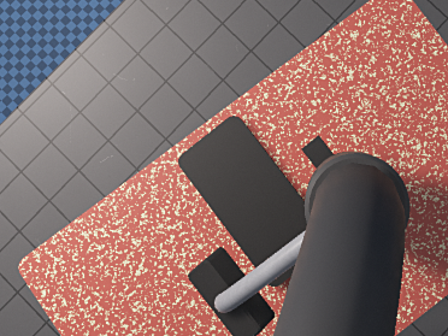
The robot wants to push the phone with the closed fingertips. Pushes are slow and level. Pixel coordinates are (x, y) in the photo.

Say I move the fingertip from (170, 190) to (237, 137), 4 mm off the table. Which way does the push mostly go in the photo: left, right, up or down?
right

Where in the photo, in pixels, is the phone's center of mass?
(253, 199)

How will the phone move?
It slides, and turns clockwise by about 40° (seen from above).
